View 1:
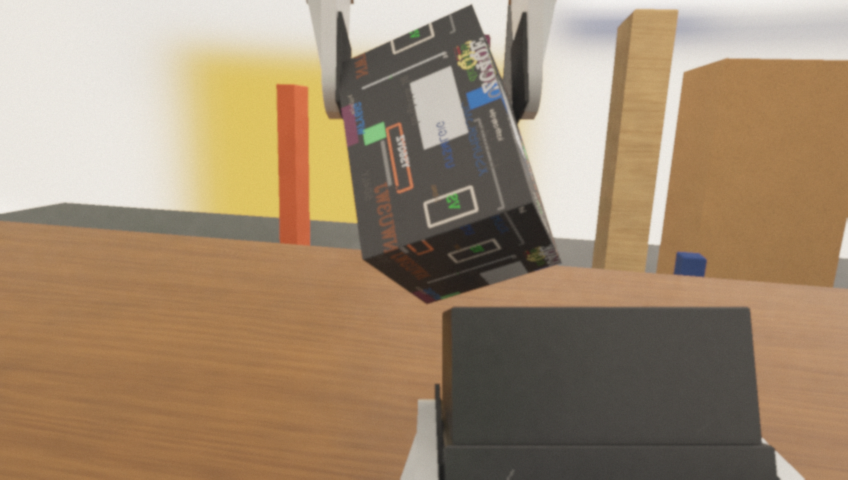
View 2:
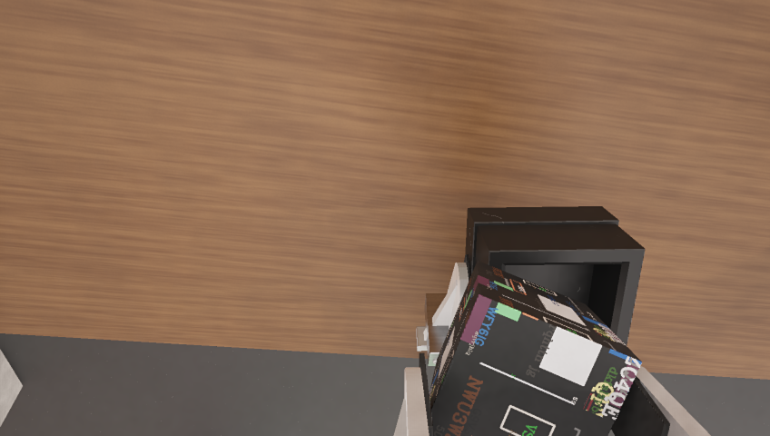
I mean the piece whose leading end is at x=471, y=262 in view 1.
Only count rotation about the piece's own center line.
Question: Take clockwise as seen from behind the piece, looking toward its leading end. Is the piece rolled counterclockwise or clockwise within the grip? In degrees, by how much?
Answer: clockwise, 22°

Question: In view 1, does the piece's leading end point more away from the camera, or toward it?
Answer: toward

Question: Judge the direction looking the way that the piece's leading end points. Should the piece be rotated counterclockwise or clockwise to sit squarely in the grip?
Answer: counterclockwise
